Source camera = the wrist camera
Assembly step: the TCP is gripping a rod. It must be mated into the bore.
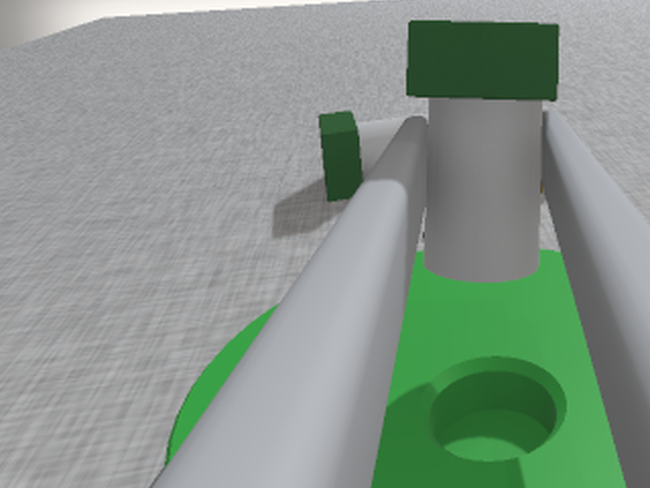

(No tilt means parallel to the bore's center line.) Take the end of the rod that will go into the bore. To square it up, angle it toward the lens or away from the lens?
Away from the lens
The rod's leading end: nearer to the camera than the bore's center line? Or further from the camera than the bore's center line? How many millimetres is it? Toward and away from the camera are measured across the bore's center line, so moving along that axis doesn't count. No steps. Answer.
13.2 mm further
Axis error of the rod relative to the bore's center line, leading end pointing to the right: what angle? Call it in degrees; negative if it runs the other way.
-4
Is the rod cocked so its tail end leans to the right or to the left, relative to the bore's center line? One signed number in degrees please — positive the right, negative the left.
4
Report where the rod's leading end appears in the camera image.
(481, 262)
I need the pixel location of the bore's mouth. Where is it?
(492, 402)
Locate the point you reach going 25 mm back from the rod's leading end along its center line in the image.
(484, 144)
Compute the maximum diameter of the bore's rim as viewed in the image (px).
127
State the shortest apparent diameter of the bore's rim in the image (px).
89
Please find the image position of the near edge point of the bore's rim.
(494, 451)
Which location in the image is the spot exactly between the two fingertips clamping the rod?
(483, 145)
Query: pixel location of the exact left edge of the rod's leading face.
(423, 261)
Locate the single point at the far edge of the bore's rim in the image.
(490, 362)
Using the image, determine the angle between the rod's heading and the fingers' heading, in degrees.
102
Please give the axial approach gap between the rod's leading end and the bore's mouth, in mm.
22.0
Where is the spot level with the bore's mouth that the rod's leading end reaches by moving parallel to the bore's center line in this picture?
(485, 360)
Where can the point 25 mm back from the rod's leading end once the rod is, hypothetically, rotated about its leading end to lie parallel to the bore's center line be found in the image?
(476, 148)
